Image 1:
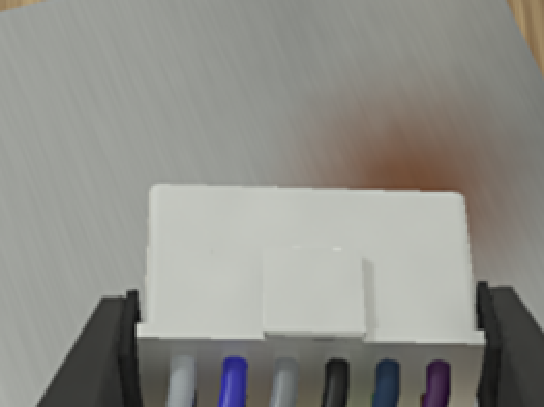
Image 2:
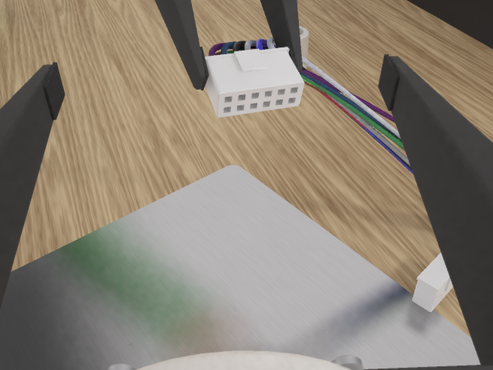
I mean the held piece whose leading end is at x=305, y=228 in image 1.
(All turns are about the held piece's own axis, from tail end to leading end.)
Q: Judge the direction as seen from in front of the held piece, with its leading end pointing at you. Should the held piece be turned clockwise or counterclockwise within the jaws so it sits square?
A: clockwise
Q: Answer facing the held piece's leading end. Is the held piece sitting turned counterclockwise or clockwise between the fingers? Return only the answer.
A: counterclockwise
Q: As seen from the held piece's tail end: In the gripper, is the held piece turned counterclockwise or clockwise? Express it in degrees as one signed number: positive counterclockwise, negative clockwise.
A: -4
